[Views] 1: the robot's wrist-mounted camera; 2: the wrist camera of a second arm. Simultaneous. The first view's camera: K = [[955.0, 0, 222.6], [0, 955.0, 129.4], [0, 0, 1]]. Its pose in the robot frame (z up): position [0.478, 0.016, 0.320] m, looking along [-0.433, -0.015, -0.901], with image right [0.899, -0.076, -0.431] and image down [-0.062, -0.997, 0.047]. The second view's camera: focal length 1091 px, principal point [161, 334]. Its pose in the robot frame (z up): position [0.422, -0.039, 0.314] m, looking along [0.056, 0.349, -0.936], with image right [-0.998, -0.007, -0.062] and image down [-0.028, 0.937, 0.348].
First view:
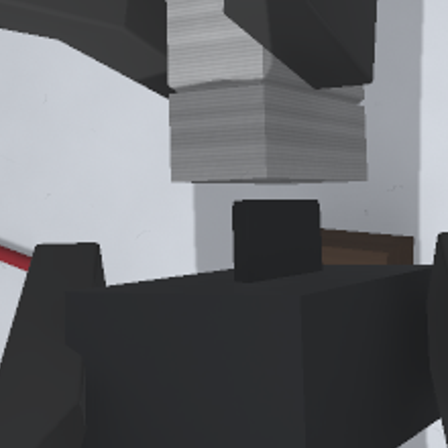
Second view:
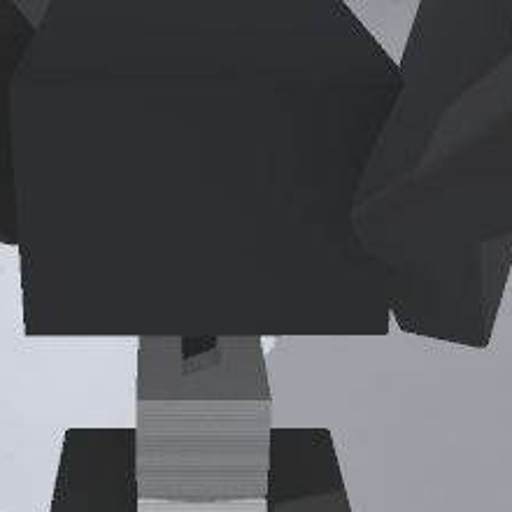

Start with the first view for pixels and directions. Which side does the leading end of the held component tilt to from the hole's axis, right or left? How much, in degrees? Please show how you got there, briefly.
Leading end at [273, 199]
30 mm back along its center line: [281, 412]
If it were straight, that would be at [281, 412]
The difference has a component of 0.5 px right
At about 7.09 px/mm, that's 0.5 / 7.09 = 0.1 mm
Its rear end leans asin(0.1 / 30) = 0° that way
Answer: 0°
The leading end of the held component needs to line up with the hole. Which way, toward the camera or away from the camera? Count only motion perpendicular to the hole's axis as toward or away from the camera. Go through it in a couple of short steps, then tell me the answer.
The first view: leading end at [273, 199], hole at [277, 181]
The second view: leading end at [196, 314], hole at [198, 326]
Let g be the gap along the axis, d the offset away from the first view's camera, and s the offset to the right in the first view
s ≈ -0.6 mm
In the first view it looks 2.6 mm out along the axis: 1.0 g + 0.03 d = 2.6
In the second view it looks -0.3 mm across the axis (right is positive): 0.41 d - 0.91 s = -0.3
Solving: g = 2.7 mm, d = -2.1 mm
Answer: away
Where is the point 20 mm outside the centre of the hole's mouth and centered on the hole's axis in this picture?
[282, 320]
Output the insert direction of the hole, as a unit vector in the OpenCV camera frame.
[-0.03, -1.00, 0.08]
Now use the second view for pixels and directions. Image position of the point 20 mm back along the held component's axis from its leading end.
[198, 148]
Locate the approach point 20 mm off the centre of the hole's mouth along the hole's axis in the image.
[201, 165]
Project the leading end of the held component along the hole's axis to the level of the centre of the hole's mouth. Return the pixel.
[196, 334]
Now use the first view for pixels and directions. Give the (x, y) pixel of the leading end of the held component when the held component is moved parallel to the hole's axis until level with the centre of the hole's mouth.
[273, 181]
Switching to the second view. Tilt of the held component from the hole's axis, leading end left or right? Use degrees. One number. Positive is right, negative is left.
0
